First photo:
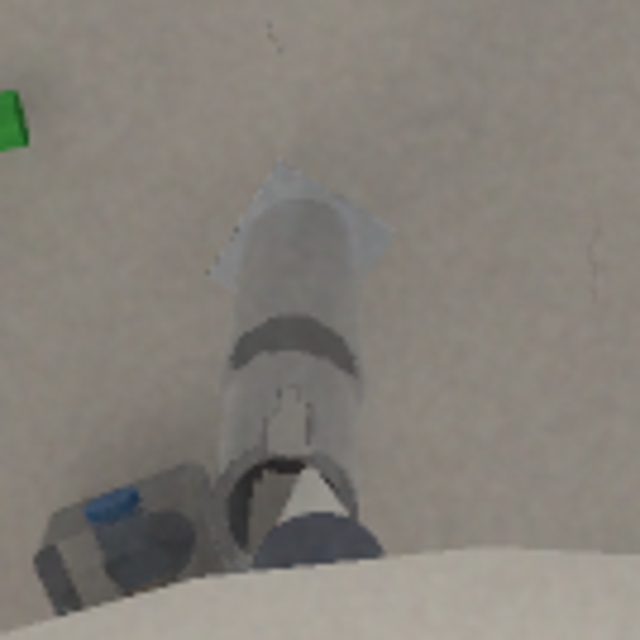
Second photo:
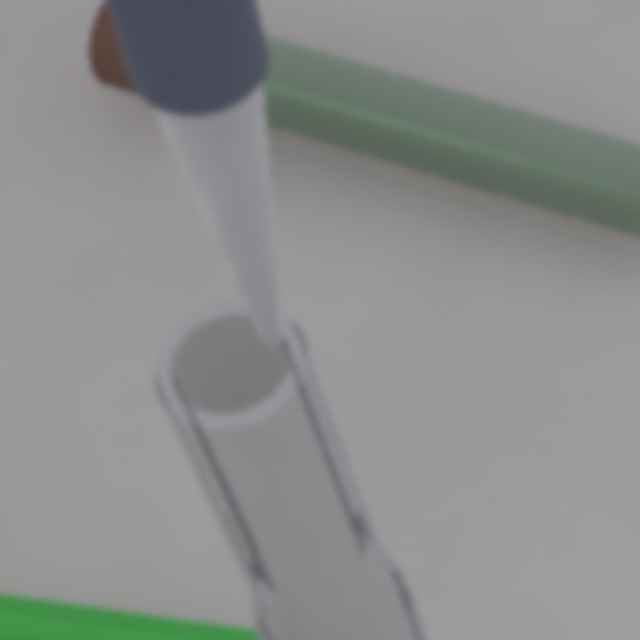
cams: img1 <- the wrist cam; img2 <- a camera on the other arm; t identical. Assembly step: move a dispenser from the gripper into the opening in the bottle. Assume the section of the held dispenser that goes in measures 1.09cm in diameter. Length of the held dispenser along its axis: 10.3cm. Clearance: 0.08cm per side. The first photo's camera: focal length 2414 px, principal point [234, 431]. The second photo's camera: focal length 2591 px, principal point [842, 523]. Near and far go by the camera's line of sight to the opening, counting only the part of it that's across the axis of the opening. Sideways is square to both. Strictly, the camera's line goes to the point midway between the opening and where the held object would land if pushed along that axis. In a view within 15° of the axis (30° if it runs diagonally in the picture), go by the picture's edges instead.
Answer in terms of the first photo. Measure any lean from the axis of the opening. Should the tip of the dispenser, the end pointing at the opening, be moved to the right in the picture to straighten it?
Yes
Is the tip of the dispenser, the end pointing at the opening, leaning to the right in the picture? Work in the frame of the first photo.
No
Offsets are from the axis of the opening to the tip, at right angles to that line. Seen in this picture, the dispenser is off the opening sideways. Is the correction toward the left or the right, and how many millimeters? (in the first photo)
Toward the left, 2.6 mm
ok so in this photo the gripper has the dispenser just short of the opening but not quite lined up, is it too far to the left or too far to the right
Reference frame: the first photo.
too far to the right
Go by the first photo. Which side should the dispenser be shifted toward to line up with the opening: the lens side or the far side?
the far side
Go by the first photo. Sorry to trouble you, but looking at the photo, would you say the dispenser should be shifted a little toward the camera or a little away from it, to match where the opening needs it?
away
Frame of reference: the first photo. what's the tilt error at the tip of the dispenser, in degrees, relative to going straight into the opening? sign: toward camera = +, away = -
-4°
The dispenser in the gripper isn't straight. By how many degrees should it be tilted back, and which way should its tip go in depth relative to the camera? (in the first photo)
4°, tip toward the camera
